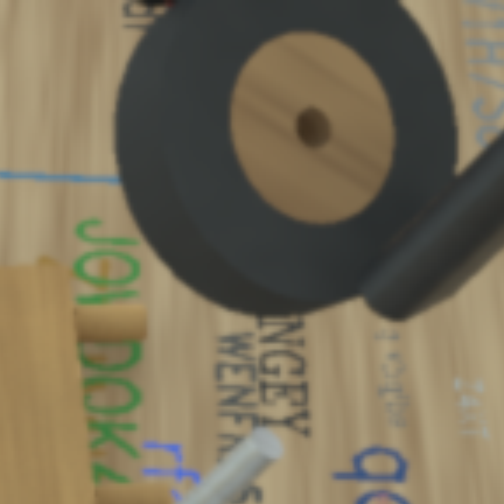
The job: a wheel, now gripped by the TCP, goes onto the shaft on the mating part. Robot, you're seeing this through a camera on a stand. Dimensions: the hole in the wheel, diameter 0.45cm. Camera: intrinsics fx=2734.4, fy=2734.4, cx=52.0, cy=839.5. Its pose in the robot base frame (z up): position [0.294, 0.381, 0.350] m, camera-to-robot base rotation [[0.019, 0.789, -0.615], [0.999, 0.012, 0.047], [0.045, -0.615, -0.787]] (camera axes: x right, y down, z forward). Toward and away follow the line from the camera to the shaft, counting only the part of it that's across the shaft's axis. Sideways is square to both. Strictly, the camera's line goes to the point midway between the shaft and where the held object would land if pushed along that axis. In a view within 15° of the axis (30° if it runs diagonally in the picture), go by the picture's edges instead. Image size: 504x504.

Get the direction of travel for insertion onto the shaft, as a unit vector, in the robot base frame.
[-0.07, -0.50, -0.86]
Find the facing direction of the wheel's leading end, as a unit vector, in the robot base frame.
[-0.56, -0.39, -0.73]
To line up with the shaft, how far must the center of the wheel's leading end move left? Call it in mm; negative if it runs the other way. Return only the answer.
-23.4
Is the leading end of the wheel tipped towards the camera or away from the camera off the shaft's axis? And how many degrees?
27° away
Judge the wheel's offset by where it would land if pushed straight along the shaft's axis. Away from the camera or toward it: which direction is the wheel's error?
Away from the camera.
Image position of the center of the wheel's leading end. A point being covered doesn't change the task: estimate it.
[259, 152]
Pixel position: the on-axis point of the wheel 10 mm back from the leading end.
[305, 131]
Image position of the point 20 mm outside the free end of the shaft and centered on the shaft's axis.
[380, 335]
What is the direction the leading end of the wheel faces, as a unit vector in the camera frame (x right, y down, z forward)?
[-0.43, 0.00, 0.90]
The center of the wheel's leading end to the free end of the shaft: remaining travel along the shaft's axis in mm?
12.5 mm
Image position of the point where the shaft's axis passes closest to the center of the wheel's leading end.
[336, 377]
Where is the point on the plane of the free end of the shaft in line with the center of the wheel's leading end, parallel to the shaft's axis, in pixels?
[195, 221]
